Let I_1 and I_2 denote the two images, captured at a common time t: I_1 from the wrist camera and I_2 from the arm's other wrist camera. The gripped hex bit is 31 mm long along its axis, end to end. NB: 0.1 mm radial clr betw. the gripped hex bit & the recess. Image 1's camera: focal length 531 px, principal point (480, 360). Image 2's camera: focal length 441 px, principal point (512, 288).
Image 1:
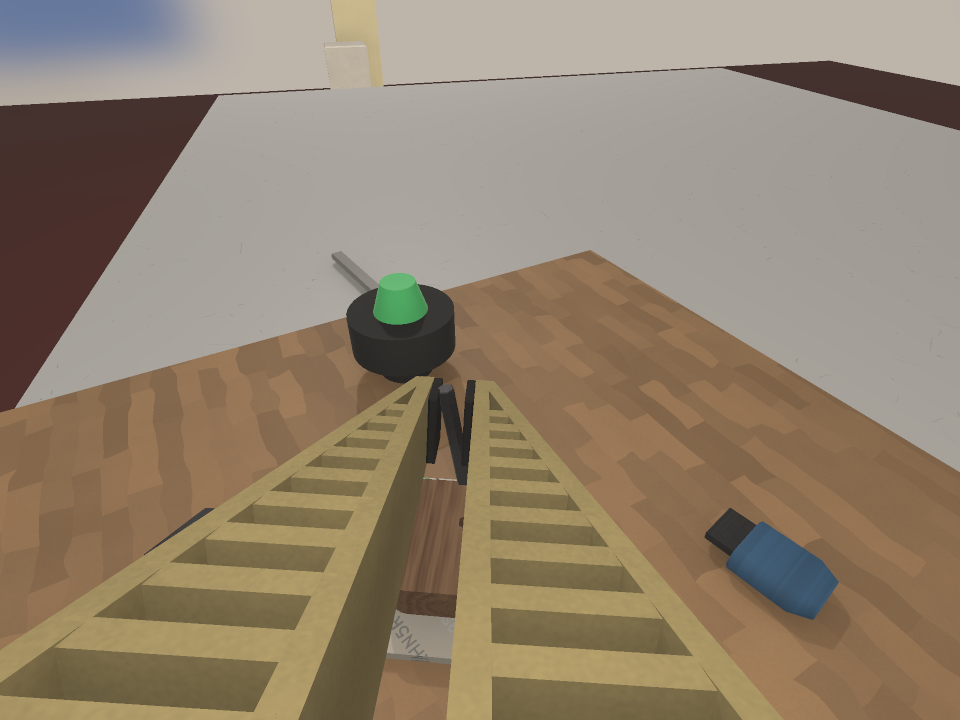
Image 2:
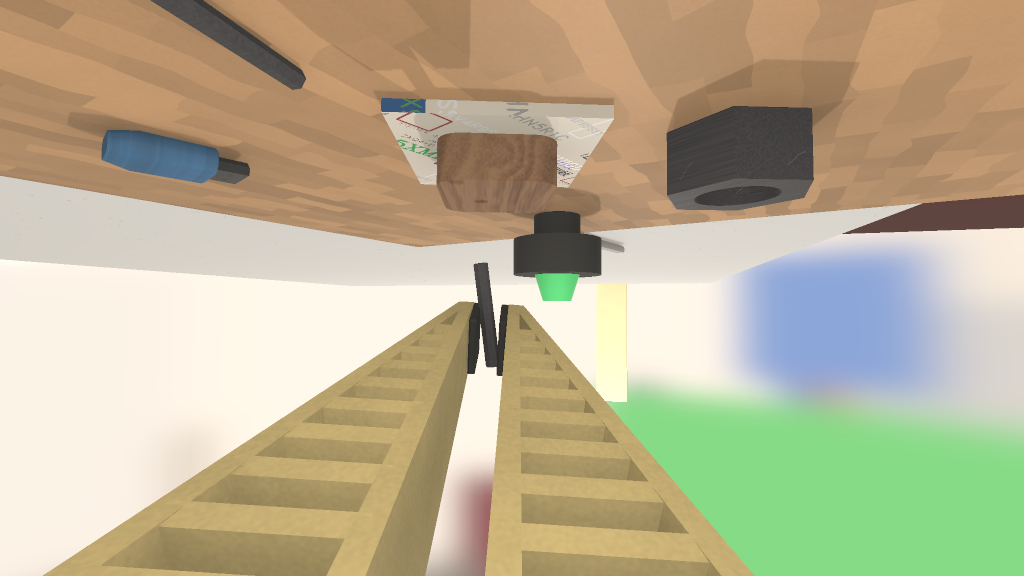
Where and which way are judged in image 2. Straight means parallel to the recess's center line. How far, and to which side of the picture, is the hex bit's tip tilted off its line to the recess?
8° to the left
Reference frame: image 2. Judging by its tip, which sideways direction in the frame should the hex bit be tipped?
Right
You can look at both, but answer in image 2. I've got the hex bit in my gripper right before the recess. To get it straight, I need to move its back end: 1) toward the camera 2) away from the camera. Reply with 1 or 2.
1
